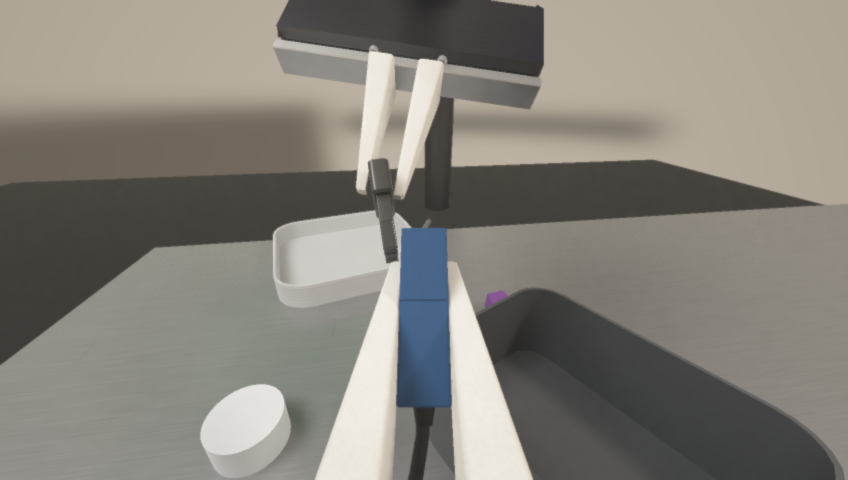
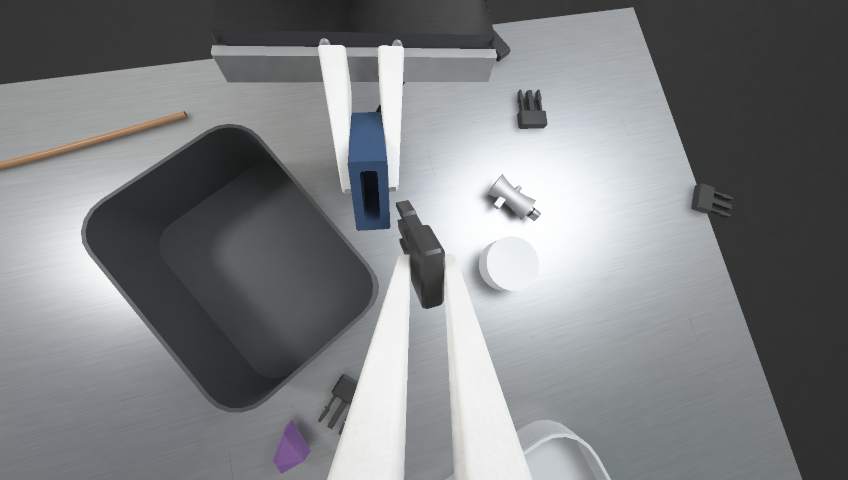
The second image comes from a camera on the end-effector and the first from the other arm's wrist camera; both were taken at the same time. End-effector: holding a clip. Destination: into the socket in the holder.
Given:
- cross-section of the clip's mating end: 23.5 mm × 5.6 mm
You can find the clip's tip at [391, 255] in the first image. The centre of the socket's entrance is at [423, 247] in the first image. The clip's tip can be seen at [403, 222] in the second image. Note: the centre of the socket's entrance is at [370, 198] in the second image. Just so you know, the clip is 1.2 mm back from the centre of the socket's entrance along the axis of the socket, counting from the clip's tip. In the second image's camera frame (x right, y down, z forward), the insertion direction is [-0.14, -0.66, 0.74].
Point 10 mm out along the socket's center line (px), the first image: [423, 222]
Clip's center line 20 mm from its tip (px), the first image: [385, 211]
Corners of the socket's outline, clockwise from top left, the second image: [359, 171], [377, 170], [380, 222], [365, 223]
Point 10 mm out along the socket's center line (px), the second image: [371, 213]
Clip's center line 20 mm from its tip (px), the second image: [417, 250]
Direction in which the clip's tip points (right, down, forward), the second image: [-0.31, -0.58, 0.75]
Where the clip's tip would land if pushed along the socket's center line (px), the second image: [403, 220]
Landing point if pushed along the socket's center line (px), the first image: [391, 258]

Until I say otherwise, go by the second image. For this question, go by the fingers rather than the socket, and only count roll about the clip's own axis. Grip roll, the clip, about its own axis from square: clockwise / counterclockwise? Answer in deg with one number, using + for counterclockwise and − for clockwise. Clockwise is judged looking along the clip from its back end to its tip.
+0.7

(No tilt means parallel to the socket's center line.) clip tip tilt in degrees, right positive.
-10.1

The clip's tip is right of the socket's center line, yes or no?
Yes

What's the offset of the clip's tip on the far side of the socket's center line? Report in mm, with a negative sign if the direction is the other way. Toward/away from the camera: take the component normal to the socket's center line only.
+12.7

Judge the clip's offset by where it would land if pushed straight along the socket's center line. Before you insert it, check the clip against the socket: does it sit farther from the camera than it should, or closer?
Farther

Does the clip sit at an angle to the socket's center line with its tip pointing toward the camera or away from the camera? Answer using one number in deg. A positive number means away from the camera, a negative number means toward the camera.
+3.4

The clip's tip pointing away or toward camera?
away

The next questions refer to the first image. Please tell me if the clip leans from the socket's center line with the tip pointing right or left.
Right
